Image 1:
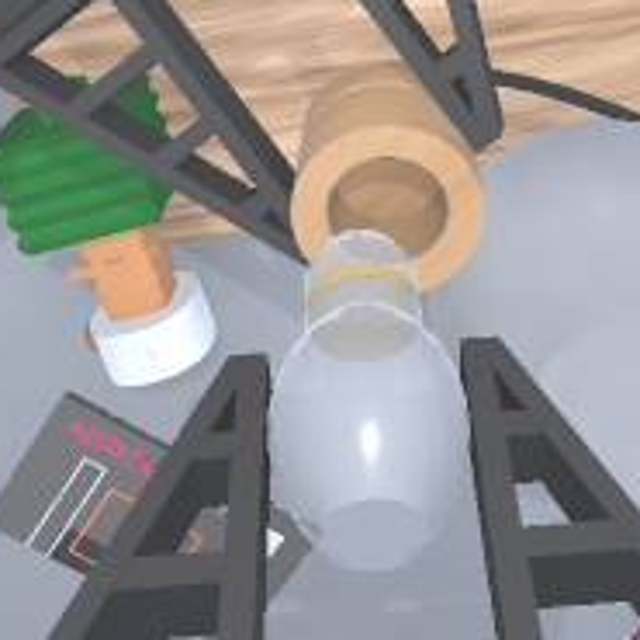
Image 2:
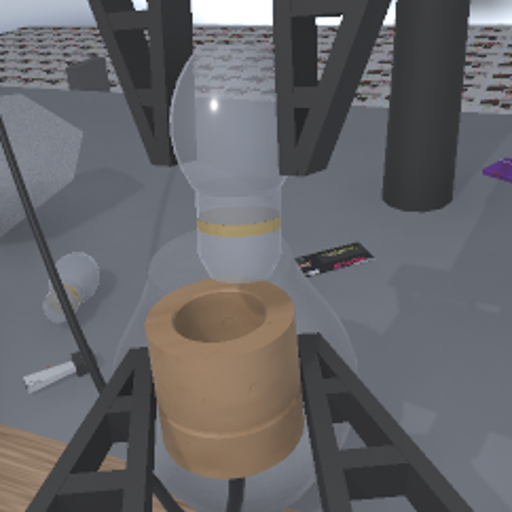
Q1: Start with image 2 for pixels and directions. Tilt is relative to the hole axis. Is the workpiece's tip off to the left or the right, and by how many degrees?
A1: The left, 4°

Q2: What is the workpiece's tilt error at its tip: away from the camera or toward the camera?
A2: The tip is off by 10° toward the camera.

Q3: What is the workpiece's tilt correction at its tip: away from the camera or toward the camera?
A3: The tip needs 10° away from the camera.

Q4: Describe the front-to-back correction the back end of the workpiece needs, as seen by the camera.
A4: Leaning toward the camera

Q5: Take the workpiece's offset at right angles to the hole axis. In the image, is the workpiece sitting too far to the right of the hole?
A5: Yes

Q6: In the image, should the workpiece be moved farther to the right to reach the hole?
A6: No
